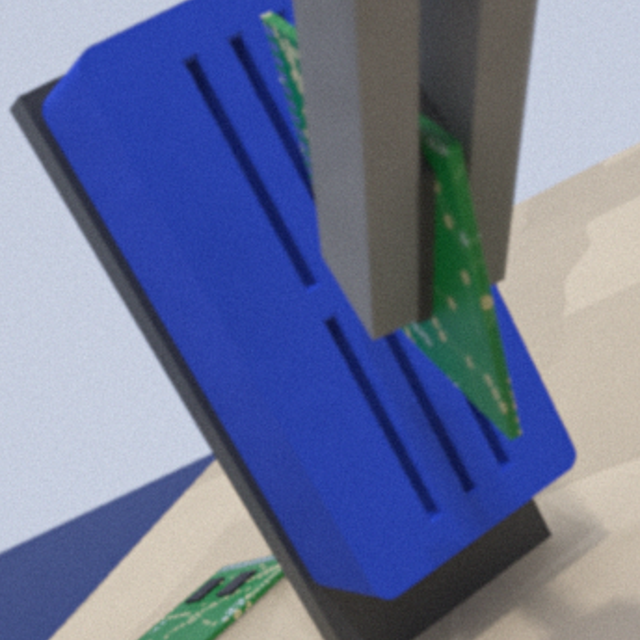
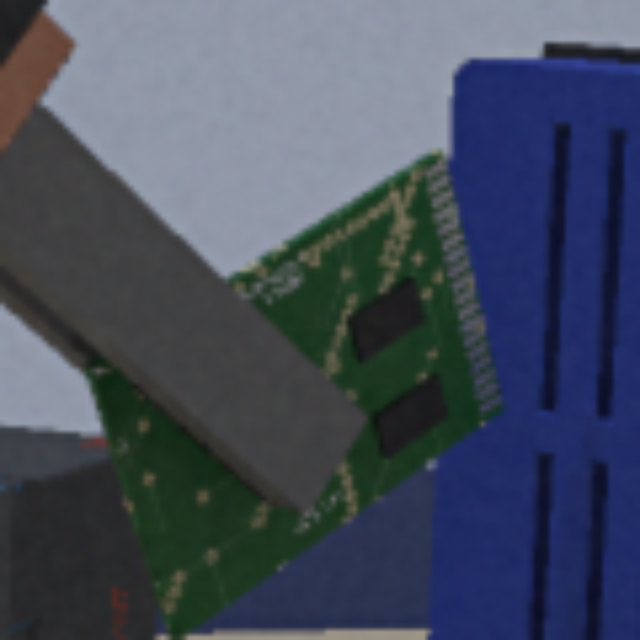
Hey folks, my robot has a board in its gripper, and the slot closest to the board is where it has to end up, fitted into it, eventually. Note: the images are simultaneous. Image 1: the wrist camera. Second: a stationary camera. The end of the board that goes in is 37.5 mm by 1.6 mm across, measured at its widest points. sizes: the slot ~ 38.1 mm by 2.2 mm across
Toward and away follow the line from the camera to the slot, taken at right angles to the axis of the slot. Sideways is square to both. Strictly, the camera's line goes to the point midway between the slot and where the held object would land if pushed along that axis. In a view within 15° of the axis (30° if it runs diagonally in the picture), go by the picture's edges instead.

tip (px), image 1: (305, 146)
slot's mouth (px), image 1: (254, 176)
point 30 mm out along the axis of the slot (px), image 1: (331, 131)
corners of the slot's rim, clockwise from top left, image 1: (185, 62), (197, 56), (318, 283), (308, 289)
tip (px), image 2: (471, 281)
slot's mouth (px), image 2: (553, 270)
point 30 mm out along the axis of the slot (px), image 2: (430, 286)
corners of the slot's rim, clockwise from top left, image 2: (553, 125), (567, 126), (553, 413), (539, 411)
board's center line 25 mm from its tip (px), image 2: (329, 376)
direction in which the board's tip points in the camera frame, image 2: [0.60, -0.48, 0.64]
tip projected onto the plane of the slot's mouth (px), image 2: (554, 271)
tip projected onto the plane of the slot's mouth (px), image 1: (255, 176)

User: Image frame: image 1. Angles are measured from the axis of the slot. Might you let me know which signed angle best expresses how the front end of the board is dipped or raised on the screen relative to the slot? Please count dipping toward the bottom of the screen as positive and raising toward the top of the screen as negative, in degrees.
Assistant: -25°

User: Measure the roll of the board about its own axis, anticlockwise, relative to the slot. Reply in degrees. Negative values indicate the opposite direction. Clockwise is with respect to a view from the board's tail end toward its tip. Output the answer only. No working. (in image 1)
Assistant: -2

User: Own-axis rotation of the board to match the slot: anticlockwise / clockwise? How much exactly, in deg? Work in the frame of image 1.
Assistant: 2° anticlockwise
